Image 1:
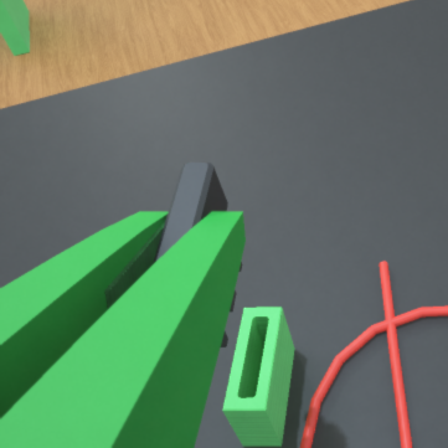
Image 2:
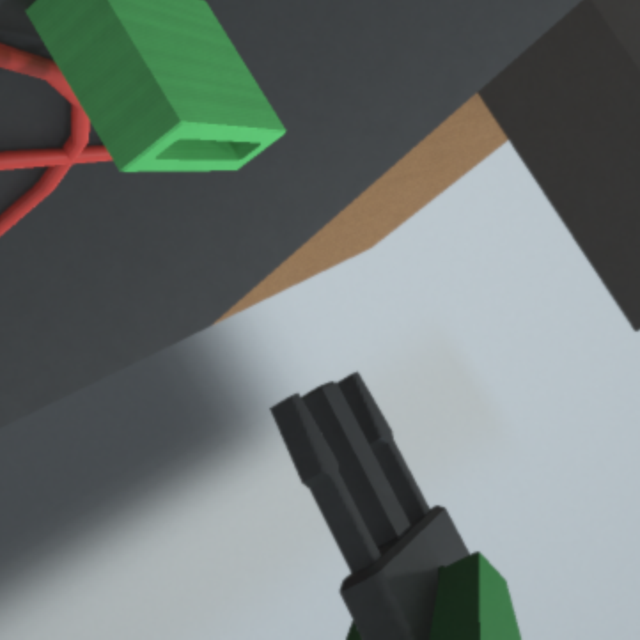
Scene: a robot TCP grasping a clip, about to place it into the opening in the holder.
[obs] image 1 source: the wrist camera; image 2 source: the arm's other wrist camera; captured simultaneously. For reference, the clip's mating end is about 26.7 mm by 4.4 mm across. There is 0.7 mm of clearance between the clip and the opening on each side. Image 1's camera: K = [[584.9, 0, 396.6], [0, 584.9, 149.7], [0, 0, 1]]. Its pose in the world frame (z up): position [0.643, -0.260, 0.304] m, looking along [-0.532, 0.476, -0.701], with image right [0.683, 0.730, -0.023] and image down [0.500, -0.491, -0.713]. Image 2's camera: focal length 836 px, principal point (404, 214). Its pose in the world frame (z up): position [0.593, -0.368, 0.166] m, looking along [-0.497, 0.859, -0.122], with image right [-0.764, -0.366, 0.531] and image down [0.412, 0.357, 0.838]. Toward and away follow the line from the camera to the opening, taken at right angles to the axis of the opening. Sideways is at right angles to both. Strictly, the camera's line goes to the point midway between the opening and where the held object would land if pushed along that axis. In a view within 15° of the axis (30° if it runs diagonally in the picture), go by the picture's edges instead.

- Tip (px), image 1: (226, 303)
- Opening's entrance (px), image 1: (254, 355)
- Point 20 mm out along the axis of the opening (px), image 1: (241, 324)
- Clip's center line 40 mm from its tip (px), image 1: (185, 221)
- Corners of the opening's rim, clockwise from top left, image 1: (252, 316), (269, 316), (255, 397), (236, 398)
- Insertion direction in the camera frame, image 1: [0.02, 0.71, 0.70]
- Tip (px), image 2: (317, 388)
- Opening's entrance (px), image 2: (212, 150)
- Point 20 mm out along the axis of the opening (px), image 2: (272, 248)
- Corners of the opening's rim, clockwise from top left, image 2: (151, 159), (178, 138), (263, 143), (240, 160)
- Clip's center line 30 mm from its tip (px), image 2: (408, 566)
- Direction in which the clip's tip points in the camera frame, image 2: [-0.48, -0.85, 0.21]
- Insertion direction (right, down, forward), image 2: [-0.53, -0.84, 0.12]
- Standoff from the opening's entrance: 43.9 mm
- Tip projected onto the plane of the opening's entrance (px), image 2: (179, 158)
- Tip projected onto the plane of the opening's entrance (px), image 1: (257, 375)
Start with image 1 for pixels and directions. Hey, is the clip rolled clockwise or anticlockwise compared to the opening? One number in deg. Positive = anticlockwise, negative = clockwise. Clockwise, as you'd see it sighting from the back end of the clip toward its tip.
0
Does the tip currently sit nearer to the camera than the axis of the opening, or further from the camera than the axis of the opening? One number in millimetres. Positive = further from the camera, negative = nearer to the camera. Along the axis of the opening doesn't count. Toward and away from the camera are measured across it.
-7.3
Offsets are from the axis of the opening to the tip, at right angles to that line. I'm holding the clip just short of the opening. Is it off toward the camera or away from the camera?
It's off toward the camera.
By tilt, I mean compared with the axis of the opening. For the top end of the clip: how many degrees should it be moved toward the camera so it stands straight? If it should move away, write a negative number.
-6°
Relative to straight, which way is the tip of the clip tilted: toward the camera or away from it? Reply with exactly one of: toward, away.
away
